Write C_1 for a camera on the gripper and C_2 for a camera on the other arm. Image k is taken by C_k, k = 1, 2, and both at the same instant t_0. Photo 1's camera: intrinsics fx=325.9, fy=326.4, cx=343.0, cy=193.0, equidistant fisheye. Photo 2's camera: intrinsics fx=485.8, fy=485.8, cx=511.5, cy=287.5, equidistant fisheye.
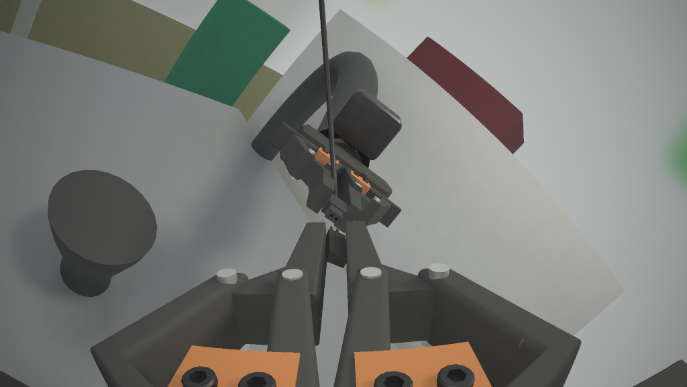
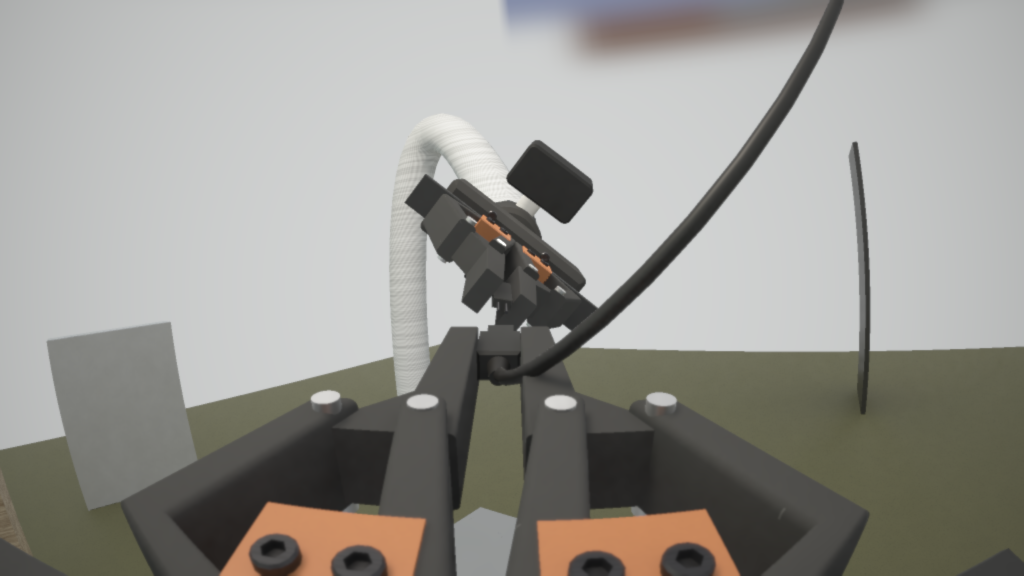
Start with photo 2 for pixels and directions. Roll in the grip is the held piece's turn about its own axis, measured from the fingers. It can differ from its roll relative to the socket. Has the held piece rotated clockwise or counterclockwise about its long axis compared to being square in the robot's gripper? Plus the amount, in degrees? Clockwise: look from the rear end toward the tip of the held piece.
27° clockwise
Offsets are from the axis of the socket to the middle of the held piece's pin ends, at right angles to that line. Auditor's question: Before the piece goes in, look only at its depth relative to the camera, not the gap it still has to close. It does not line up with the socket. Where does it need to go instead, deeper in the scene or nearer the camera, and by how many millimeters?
Deeper in the scene, 1 mm
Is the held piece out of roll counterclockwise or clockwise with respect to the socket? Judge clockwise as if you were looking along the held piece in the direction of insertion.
Counterclockwise
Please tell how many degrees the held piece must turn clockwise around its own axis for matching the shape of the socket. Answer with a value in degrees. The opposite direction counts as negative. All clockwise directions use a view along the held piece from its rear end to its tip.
11
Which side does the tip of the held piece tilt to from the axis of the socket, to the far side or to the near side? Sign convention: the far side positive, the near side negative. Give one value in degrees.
2
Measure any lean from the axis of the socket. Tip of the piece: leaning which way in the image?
Right
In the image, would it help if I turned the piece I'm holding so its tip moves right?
No
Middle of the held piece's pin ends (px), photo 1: (334,228)
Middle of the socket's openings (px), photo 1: (333,217)
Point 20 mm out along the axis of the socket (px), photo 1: (332,233)
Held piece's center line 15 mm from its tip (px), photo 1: (335,242)
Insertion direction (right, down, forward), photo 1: [-0.01, -0.23, 0.97]
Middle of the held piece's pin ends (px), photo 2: (502,311)
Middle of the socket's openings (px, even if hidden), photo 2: (500,332)
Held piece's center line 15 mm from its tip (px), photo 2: (501,297)
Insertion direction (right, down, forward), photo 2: [0.00, 0.23, -0.97]
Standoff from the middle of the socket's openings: 17 mm
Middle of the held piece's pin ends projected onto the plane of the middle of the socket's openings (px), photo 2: (500,329)
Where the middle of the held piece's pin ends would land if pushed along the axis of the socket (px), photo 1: (335,215)
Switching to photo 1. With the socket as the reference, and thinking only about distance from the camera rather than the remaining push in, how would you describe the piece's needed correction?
Further from the camera
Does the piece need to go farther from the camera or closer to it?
Farther from the camera, by 1 mm.
